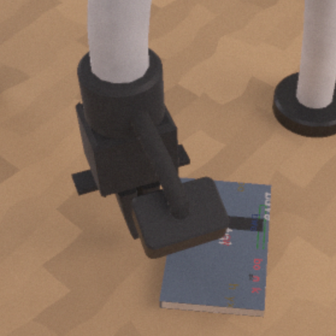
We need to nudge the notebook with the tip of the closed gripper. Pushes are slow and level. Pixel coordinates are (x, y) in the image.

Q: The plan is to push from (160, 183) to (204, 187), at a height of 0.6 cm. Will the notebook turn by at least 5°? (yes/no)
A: yes
